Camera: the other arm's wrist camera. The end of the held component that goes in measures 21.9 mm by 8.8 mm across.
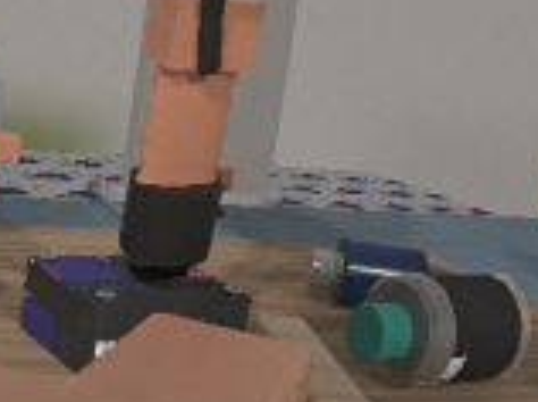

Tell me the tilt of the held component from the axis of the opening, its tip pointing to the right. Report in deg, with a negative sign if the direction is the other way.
-2.0
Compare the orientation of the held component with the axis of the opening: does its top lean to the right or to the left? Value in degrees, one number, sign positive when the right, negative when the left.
2.0
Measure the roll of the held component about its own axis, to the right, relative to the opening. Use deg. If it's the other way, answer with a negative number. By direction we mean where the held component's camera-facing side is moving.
-1.3
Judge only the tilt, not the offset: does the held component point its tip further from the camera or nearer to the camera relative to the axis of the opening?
Further
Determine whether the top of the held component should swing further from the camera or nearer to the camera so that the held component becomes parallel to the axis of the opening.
Further
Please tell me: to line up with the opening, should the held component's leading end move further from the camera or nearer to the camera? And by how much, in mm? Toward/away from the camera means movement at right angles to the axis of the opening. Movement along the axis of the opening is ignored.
Unclear from this view: somewhere between 10 mm nearer and 7 mm further. A closer look or another angle would help.
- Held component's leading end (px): (158, 273)
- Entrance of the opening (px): (176, 282)
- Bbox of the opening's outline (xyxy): [143, 277, 209, 287]
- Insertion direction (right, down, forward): [-0.13, 0.97, 0.23]
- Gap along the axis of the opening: 2 mm
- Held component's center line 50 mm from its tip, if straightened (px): (184, 108)
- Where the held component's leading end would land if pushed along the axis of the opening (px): (157, 280)
